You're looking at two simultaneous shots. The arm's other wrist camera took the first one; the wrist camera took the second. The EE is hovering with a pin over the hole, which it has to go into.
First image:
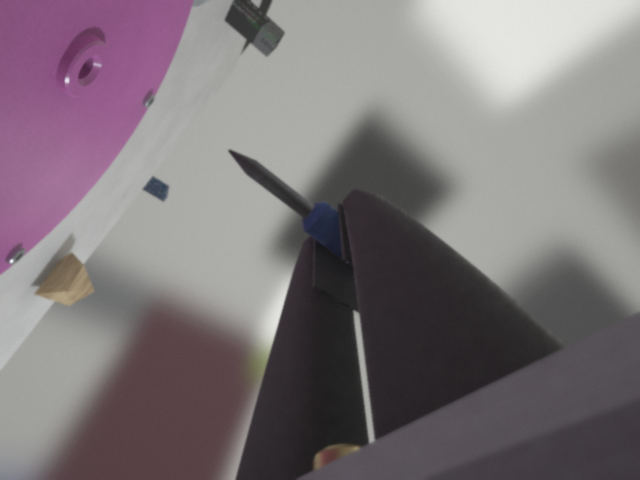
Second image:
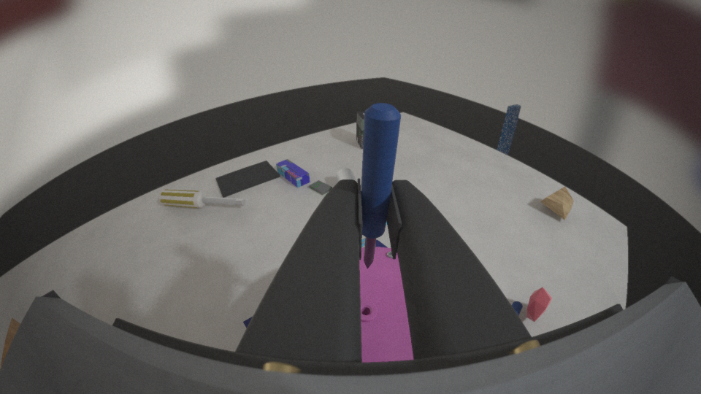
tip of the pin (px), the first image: (228, 150)
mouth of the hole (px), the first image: (90, 71)
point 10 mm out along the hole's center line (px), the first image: (137, 103)
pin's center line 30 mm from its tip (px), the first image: (318, 218)
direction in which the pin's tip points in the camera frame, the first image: [-0.77, -0.58, -0.27]
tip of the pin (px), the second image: (367, 268)
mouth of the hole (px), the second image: (365, 310)
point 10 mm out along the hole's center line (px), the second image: (366, 301)
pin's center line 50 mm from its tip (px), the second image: (376, 186)
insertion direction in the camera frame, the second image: [-0.01, 0.80, 0.61]
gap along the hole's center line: 30.6 mm
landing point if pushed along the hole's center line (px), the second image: (364, 300)
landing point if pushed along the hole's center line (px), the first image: (108, 65)
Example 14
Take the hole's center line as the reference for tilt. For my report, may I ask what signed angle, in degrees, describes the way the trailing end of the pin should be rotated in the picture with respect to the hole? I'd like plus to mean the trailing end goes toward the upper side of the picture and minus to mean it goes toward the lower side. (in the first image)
+3°
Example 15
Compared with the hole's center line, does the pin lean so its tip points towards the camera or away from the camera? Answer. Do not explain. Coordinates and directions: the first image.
away
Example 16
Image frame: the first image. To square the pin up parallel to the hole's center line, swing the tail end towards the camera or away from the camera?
away
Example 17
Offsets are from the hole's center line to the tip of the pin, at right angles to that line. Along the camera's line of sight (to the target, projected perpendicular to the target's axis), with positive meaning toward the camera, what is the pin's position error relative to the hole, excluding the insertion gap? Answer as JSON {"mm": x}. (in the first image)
{"mm": -5.6}
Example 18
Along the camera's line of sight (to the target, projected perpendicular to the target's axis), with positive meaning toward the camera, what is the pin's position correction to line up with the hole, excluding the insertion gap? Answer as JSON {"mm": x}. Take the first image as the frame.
{"mm": 5.6}
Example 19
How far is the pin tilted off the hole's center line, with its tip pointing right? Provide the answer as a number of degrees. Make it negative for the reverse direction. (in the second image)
-1
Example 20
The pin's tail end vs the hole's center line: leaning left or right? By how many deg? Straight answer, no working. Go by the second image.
right, 1°
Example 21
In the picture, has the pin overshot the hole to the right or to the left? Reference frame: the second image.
It has overshot to the left.
